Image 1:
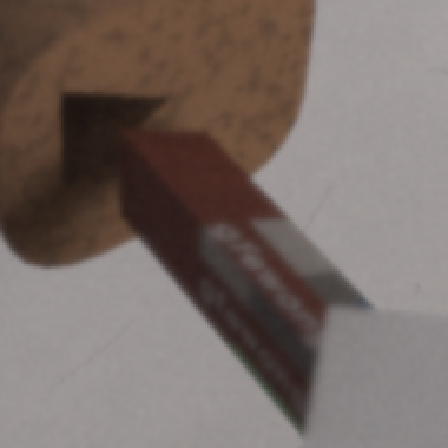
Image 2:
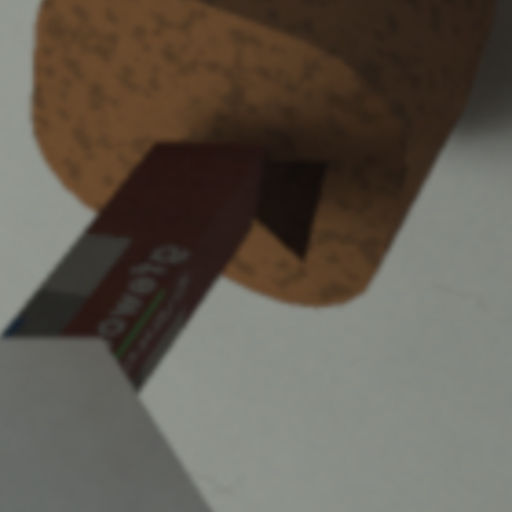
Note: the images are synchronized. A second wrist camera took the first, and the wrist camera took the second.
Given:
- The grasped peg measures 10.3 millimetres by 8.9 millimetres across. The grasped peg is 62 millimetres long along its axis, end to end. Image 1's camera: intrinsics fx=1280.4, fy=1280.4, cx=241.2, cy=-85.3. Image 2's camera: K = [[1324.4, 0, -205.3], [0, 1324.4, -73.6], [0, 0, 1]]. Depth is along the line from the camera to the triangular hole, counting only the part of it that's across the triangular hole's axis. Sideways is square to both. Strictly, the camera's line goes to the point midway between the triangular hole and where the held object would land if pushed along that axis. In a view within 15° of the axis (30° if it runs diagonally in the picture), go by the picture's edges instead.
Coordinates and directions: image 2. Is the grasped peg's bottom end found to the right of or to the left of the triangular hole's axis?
Left
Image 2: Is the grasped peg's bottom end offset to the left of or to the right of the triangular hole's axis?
Left
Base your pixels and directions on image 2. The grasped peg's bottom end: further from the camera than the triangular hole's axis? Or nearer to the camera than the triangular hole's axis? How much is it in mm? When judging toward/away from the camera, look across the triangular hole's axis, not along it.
2.2 mm nearer
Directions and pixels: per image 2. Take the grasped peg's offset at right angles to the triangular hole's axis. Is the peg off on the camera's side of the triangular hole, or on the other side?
the camera's side
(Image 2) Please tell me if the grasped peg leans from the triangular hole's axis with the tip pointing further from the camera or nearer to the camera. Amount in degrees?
2° nearer
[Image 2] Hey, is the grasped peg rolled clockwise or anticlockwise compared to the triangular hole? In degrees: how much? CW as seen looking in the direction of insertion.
0°
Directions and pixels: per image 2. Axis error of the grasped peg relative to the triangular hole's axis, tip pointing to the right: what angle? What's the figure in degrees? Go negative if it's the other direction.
1
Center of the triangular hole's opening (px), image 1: (99, 128)
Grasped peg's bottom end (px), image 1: (149, 159)
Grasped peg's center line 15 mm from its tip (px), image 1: (254, 278)
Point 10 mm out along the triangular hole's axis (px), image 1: (161, 209)
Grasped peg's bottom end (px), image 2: (223, 172)
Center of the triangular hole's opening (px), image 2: (272, 195)
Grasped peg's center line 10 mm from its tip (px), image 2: (163, 254)
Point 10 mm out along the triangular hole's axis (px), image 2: (220, 277)
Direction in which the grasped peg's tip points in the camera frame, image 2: [0.64, -0.52, 0.56]
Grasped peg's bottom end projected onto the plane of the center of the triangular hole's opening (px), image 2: (237, 152)
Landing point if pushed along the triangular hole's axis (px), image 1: (133, 138)
